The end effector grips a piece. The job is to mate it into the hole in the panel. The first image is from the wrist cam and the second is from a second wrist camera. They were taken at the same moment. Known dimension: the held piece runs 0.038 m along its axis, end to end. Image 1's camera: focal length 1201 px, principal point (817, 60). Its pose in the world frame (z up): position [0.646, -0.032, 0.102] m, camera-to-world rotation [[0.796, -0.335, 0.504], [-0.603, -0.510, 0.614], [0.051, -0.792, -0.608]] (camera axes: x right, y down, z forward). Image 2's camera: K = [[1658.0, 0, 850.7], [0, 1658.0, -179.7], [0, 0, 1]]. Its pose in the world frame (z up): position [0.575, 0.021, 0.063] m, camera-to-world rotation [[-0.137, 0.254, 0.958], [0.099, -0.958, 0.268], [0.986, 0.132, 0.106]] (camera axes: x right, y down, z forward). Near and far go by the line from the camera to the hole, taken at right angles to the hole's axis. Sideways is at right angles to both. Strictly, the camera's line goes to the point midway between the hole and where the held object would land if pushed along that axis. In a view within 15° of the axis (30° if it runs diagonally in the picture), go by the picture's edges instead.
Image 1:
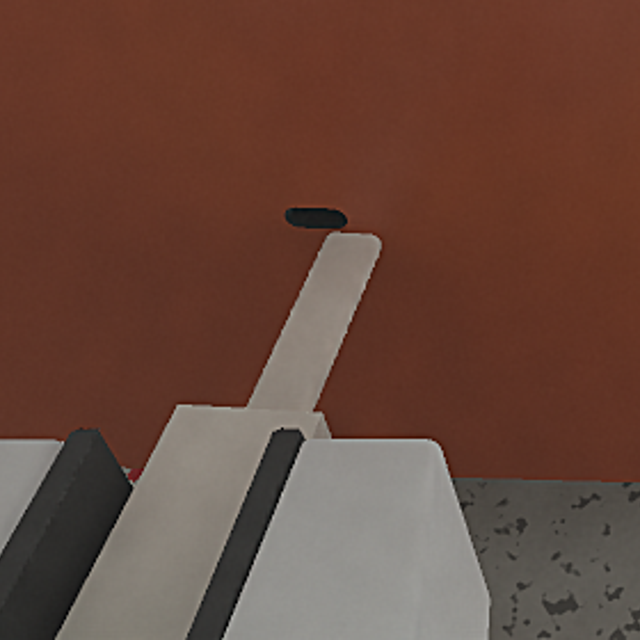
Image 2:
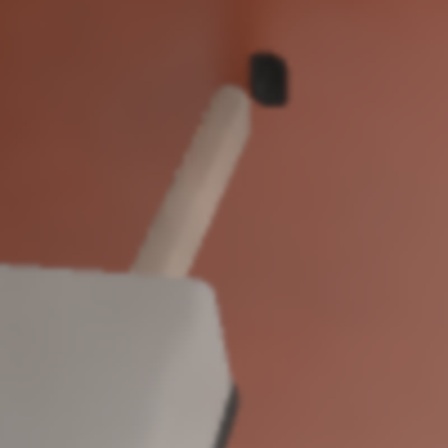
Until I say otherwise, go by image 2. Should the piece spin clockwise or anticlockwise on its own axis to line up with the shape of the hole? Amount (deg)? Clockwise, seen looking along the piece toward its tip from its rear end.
0 deg

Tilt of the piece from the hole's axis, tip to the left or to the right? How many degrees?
3 deg right

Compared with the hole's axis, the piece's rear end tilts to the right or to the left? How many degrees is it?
3 deg left

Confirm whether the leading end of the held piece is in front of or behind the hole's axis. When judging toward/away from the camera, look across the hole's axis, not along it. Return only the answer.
Behind

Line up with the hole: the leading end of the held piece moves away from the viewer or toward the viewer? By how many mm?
2.5 mm toward

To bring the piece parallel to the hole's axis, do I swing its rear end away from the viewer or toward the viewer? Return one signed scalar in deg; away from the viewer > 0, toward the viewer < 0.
+1

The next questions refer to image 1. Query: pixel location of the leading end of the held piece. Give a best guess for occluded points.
(354, 240)

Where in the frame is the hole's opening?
(315, 218)

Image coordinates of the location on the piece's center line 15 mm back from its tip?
(260, 451)

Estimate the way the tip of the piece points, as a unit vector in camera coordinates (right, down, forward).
[0.04, -0.64, 0.77]

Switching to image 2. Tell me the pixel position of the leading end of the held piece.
(233, 111)

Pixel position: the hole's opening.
(268, 80)

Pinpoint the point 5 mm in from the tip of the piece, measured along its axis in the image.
(195, 192)

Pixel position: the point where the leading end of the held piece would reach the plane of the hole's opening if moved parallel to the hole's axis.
(234, 107)

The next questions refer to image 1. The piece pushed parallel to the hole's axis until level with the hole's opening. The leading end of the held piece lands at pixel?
(355, 238)

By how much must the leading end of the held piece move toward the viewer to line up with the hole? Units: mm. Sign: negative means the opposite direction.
+0.5

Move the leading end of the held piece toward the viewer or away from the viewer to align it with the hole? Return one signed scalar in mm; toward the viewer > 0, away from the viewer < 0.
+0.5

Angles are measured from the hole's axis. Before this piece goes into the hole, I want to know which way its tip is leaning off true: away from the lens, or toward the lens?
Toward the lens

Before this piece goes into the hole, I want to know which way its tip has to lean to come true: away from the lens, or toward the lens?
Away from the lens
